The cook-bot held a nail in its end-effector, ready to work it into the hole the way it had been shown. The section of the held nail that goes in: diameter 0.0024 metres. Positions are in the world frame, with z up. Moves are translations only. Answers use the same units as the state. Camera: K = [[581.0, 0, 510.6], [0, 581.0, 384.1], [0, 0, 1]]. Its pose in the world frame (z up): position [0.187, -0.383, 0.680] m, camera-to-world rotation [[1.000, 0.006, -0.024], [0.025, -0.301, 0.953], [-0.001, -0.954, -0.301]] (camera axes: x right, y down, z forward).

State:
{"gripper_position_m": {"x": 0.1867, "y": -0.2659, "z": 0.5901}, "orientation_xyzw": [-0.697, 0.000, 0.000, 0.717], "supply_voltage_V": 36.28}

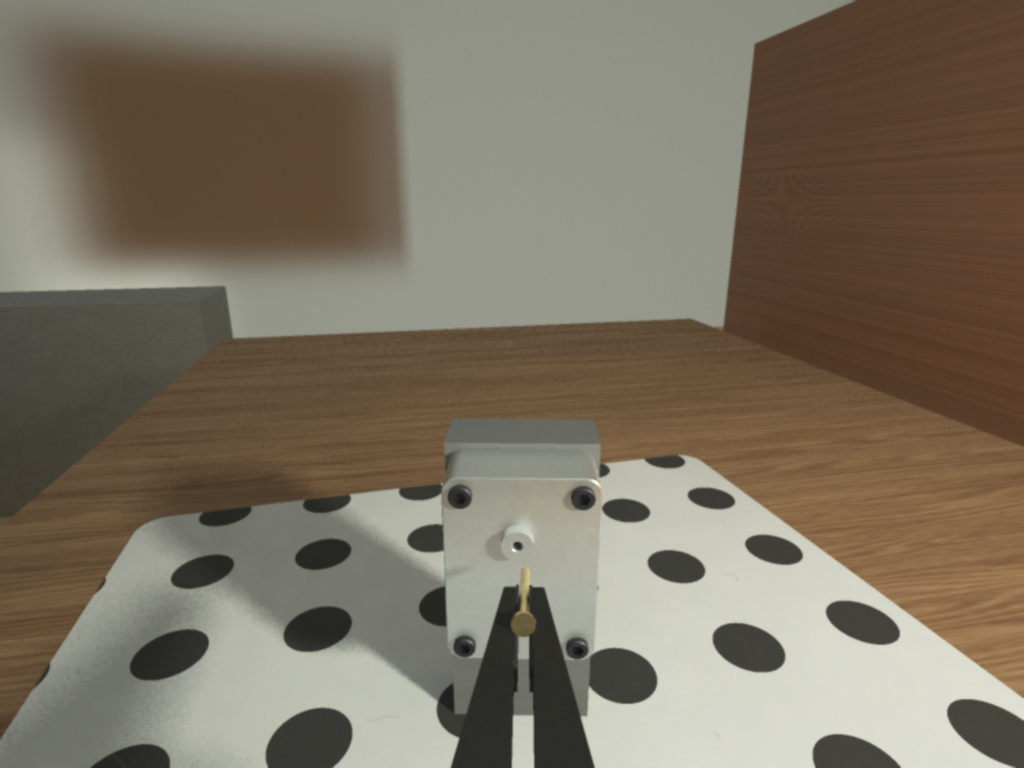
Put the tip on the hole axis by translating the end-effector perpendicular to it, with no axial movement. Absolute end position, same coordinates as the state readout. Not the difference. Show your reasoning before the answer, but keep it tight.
Now at {"x": 0.1867, "y": -0.2659, "z": 0.5901}
Move by {"x": -0.0023, "y": 0.0000, "z": 0.0007}
x: 0.1867 - 0.0023 = 0.1844
y: -0.2659 + 0.0000 = -0.2659
z: 0.5901 + 0.0007 = 0.5908
Answer: {"x": 0.1844, "y": -0.2659, "z": 0.5908}

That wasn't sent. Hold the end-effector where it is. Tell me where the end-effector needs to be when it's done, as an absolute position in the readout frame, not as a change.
{"x": 0.1867, "y": -0.2659, "z": 0.5901}

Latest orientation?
[-0.697, 0.000, 0.000, 0.717]
